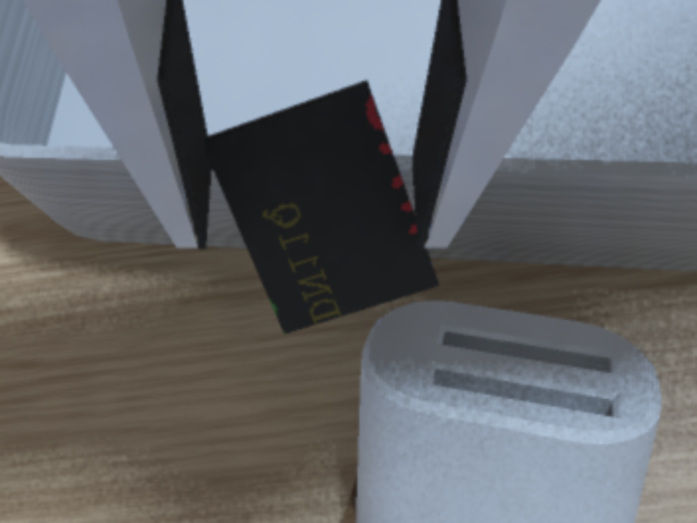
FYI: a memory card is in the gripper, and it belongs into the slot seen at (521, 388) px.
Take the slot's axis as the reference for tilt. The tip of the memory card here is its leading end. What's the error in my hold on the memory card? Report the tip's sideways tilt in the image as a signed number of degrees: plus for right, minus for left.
21°
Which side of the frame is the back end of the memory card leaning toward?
Left
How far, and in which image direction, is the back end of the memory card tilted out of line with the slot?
21° to the left
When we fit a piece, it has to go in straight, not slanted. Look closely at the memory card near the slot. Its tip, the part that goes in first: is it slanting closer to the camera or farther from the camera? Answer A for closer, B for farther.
A
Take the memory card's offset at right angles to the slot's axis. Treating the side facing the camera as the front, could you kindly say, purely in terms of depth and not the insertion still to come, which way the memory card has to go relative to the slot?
Toward the front
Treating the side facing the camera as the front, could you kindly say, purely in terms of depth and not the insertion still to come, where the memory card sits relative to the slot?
Behind it
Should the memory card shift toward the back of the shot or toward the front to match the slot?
Toward the front
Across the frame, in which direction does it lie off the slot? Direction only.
left
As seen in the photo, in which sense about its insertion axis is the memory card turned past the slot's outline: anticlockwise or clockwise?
anticlockwise
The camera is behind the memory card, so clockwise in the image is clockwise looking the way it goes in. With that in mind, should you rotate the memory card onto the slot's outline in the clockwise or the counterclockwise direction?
Rotate it in the clockwise direction.
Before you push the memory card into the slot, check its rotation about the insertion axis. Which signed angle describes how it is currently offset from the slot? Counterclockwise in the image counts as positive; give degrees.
+16°
